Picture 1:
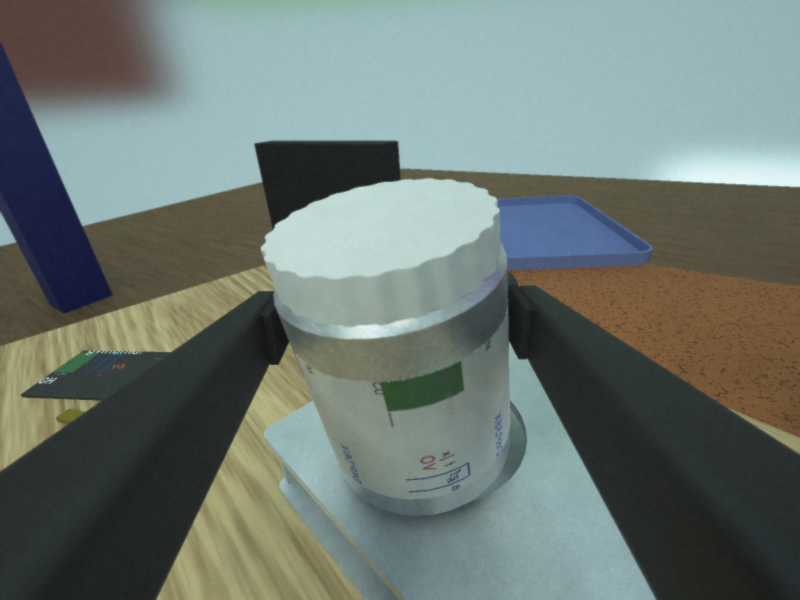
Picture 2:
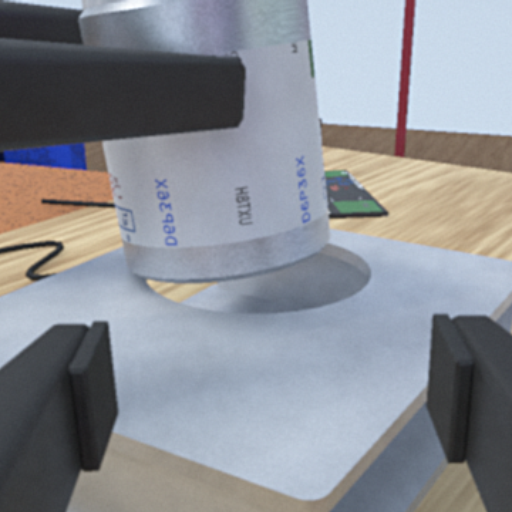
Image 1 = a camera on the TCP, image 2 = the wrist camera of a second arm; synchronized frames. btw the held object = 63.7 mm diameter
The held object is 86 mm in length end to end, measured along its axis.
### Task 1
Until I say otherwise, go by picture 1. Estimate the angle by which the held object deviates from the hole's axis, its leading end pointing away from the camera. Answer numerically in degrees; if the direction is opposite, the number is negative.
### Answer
6.0

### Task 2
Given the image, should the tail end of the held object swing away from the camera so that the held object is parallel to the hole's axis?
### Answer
Yes

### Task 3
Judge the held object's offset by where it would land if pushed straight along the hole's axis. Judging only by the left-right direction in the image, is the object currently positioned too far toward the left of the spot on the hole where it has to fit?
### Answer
Yes

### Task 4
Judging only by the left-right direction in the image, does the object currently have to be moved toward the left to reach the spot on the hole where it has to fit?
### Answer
No

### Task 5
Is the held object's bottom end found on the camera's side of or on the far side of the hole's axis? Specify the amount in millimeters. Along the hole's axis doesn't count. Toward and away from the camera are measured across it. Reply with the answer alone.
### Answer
Camera's side, 8.2 mm

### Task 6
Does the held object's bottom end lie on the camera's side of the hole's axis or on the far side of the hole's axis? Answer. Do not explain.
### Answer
Camera's side
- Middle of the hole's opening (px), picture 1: [434, 425]
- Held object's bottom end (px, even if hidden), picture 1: [422, 433]
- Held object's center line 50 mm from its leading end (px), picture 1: [400, 327]
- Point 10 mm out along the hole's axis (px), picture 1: [433, 406]
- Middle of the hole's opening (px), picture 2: [258, 269]
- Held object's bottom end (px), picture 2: [229, 253]
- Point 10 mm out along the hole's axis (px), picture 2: [258, 238]
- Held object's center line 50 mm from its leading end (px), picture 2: [205, 86]
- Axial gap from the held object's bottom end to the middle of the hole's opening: 4.3 mm
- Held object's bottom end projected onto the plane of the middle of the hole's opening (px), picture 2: [229, 266]
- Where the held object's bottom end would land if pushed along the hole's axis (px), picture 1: [422, 441]
